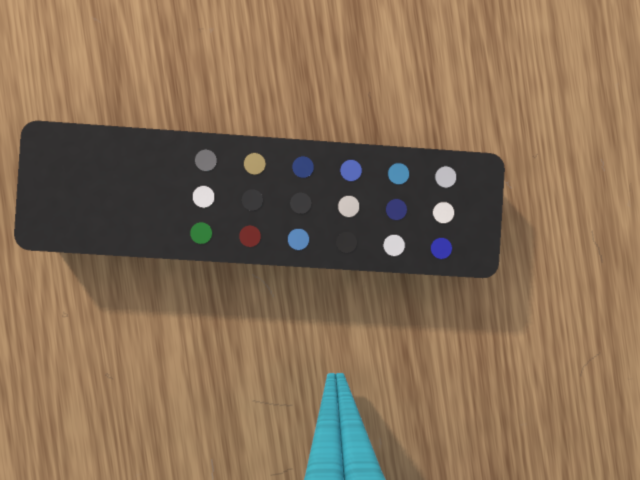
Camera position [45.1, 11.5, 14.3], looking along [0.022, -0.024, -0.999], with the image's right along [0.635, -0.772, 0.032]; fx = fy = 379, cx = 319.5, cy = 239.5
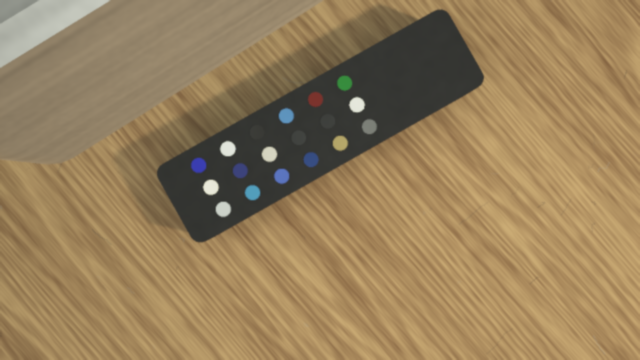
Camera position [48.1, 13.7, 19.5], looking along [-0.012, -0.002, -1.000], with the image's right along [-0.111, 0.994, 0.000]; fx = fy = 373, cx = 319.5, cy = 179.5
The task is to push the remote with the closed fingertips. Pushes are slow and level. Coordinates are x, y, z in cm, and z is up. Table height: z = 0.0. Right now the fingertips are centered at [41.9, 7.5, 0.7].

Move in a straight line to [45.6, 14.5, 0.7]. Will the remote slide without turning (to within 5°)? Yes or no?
Yes

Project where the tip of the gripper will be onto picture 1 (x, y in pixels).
[250, 178]

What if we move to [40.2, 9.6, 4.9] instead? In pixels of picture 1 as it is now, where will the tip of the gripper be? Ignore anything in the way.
[241, 443]

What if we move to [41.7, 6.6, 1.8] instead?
[355, 414]
